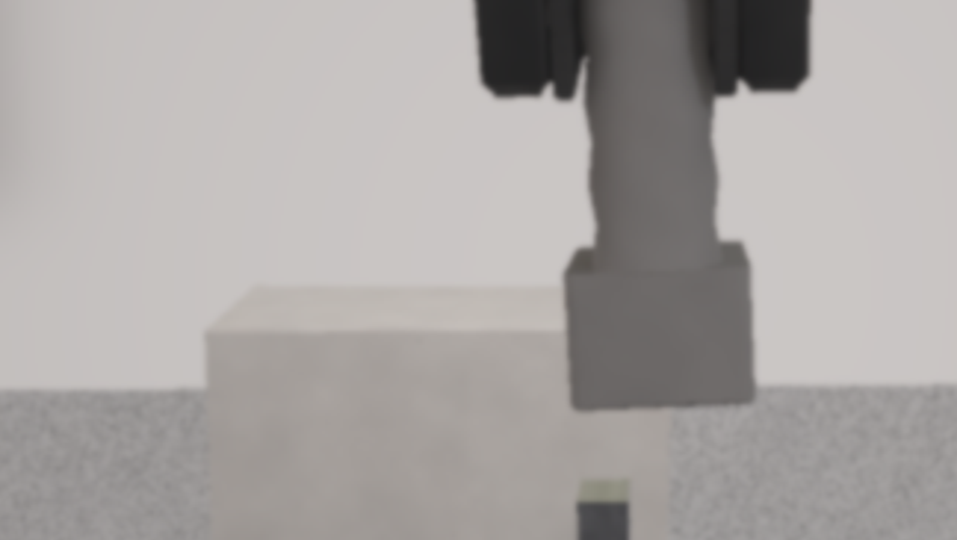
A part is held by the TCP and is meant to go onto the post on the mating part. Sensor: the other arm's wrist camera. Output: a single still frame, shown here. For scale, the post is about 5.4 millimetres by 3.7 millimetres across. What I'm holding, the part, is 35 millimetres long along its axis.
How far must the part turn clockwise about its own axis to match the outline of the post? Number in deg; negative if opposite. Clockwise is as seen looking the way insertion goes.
-1
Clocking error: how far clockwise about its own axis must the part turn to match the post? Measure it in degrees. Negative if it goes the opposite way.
-1
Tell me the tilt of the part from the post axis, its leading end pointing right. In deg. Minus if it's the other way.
1
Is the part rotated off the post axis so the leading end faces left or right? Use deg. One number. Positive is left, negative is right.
-1
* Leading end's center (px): [664, 384]
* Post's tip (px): [604, 490]
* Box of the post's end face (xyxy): [576, 478, 630, 502]
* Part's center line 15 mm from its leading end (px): [654, 177]
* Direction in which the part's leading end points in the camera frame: [0.05, 0.99, 0.16]
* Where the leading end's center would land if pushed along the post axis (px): [666, 488]
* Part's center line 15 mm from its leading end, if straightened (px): [659, 177]
